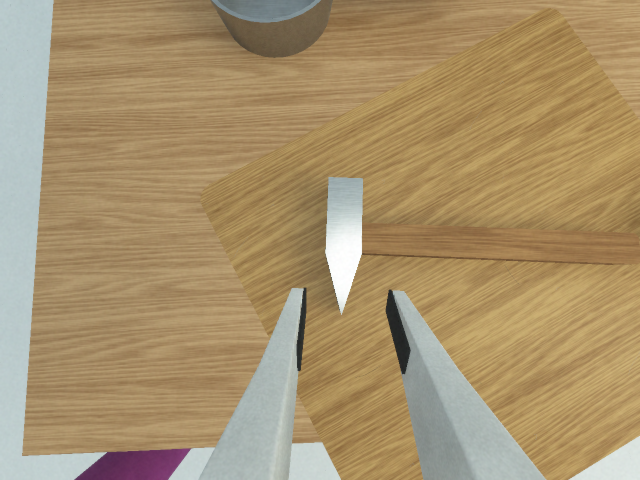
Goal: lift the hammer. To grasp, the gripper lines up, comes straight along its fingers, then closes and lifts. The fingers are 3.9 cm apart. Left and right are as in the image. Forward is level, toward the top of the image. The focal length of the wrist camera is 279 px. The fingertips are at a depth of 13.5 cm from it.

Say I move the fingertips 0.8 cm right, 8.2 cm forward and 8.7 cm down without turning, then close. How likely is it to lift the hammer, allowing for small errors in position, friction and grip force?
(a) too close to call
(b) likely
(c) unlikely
a

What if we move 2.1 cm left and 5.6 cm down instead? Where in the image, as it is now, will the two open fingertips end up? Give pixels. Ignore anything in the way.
[281, 290] and [338, 291]

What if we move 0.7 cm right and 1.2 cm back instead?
[321, 324] and [402, 326]

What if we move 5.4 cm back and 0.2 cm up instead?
[305, 418] and [391, 421]

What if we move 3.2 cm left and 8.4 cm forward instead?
[247, 134] and [321, 135]

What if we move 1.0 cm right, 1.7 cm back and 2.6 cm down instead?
[325, 323] and [394, 325]

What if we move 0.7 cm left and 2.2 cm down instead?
[297, 294] and [366, 296]

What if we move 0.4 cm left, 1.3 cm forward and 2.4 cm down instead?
[301, 271] and [369, 273]

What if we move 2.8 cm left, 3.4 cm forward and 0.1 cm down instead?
[252, 228] and [329, 230]
